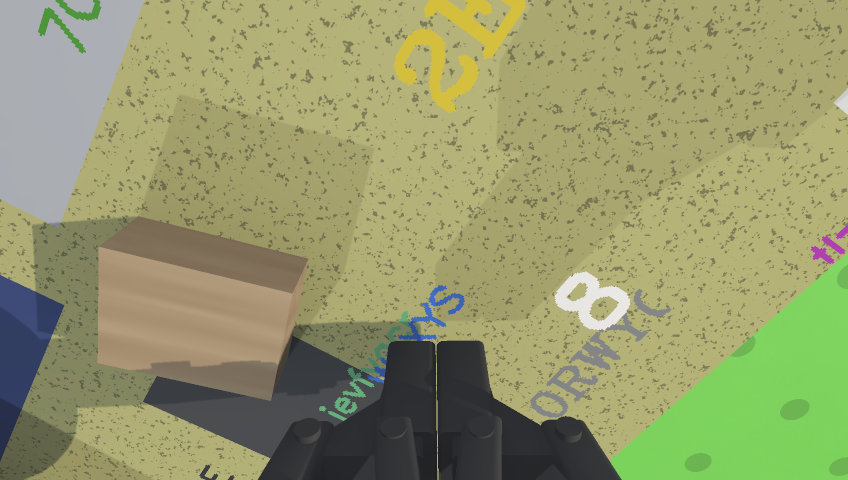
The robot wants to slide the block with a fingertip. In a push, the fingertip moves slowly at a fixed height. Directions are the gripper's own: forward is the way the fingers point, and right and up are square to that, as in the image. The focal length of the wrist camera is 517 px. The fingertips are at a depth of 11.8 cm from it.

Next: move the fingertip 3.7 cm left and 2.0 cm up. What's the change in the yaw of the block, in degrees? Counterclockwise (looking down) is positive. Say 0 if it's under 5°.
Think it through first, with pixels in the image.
The push goes from (436, 368) to (263, 296).
In the image, it goes mostly left.
The center of mass is at (205, 309). Projected to the push's height, it's at (202, 313).
The push's line passes above the center of mass.
Pushing left, above the center of mass, turns it counterclockwise.
Answer: 20

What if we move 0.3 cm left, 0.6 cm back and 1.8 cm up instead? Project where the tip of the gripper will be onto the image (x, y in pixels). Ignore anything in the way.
(422, 317)

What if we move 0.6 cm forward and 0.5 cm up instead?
(435, 333)

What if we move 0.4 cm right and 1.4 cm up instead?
(453, 315)
